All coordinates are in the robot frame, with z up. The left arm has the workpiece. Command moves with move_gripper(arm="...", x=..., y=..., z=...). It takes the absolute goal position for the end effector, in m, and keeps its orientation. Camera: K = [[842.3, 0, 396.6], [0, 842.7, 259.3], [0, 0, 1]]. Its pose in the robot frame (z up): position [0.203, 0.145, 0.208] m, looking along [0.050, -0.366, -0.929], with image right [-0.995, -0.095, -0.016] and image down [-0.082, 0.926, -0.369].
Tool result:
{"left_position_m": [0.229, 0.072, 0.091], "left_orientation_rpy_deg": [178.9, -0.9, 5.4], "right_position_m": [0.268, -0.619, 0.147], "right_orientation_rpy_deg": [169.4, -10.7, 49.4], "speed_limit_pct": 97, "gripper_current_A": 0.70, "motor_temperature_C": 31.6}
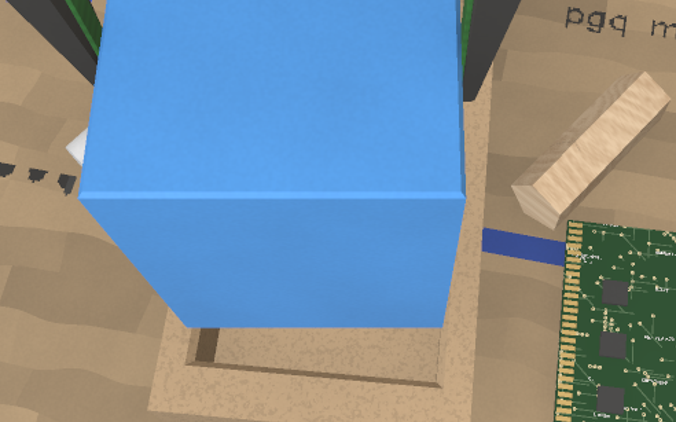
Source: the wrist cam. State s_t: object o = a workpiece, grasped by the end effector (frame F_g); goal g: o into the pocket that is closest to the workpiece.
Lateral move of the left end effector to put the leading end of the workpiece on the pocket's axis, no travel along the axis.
move_gripper(arm="left", x=0.228, y=0.074, z=0.091)
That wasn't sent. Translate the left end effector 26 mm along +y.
move_gripper(arm="left", x=0.229, y=0.098, z=0.091)
